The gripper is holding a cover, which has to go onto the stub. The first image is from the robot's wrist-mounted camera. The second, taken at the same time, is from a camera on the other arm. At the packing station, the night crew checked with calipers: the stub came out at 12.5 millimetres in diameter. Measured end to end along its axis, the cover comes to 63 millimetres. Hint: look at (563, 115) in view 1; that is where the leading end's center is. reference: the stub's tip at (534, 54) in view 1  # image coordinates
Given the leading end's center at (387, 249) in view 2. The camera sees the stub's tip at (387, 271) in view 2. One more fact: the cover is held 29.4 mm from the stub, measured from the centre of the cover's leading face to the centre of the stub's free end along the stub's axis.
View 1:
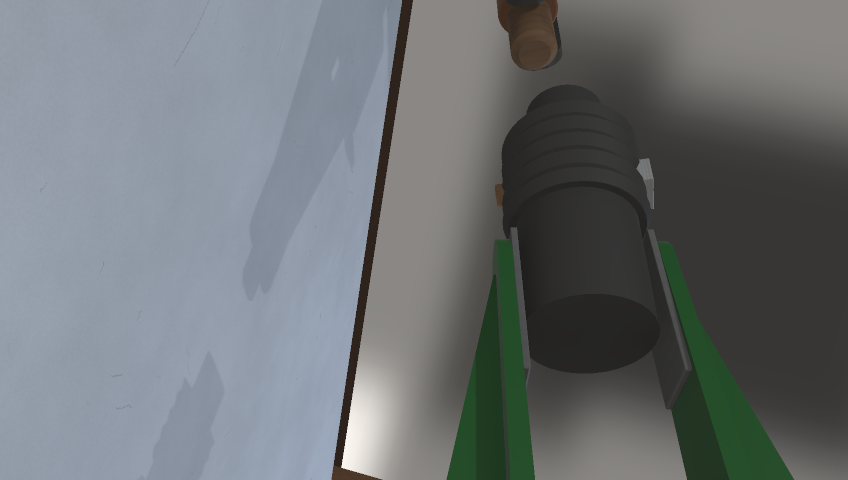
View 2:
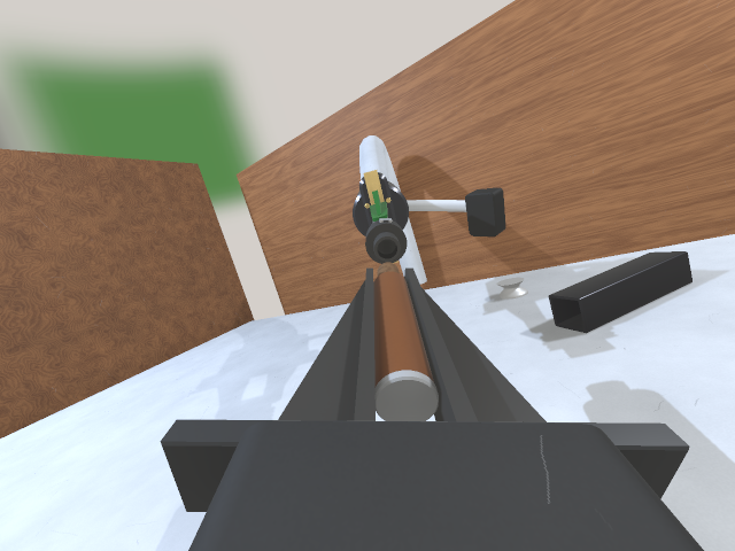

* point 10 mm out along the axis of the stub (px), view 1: (538, 75)
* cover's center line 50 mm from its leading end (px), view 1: (582, 278)
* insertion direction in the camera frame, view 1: [0.02, -0.73, 0.69]
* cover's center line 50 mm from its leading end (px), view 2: (384, 234)
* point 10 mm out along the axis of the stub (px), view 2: (387, 265)
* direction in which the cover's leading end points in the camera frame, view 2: [-0.01, 0.33, -0.94]
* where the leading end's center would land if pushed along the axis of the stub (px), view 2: (389, 263)
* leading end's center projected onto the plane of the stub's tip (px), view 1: (551, 47)
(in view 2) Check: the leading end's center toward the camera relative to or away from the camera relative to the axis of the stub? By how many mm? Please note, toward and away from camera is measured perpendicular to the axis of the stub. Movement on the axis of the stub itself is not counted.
toward, 4.3 mm
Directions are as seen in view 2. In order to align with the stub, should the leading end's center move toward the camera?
no
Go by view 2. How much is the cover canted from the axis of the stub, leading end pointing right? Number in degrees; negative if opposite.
0.7
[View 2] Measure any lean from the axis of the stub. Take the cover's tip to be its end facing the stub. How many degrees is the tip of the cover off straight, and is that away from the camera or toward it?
2.6°, toward the camera
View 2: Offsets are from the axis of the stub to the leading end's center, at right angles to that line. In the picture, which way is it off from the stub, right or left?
right
